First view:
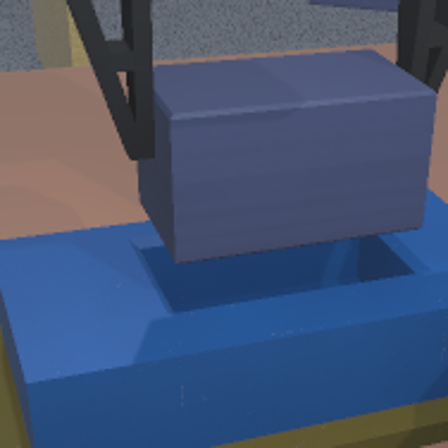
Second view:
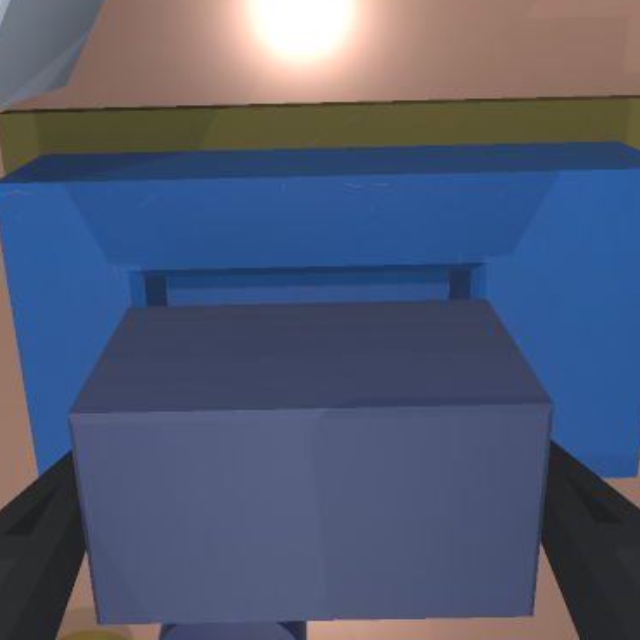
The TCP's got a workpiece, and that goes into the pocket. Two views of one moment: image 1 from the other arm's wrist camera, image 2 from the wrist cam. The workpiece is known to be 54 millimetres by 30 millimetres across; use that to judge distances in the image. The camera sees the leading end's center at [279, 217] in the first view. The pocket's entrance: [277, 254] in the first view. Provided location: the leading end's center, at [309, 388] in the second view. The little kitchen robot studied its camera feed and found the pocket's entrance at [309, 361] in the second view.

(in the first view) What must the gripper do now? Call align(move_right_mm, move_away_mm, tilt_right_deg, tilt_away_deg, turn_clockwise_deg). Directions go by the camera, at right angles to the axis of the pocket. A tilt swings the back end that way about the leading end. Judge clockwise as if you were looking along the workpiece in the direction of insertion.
align(-0.2, 0.2, 0, 0, 0)
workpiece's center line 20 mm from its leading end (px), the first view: [281, 128]
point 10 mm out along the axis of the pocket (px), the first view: [278, 212]
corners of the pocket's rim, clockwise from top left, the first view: [139, 240], [361, 210], [419, 268], [175, 307]
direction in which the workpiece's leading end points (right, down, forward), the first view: [-0.04, 0.85, 0.53]
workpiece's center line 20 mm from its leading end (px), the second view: [311, 468]
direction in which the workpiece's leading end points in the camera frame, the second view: [0.00, -0.30, 0.95]
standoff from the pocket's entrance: 9 mm
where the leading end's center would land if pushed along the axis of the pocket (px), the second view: [308, 360]
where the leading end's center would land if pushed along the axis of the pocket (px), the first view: [278, 254]
